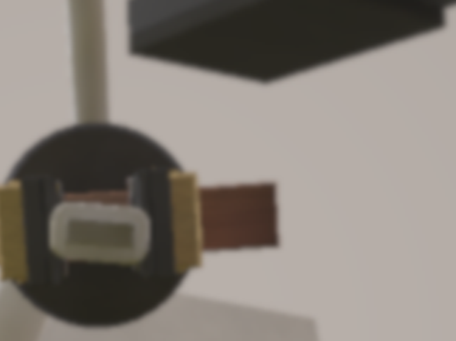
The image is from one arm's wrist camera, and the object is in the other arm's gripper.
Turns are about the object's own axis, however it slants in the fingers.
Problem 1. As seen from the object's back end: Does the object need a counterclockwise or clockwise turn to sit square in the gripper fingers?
Clockwise
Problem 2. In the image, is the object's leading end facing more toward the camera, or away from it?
Toward
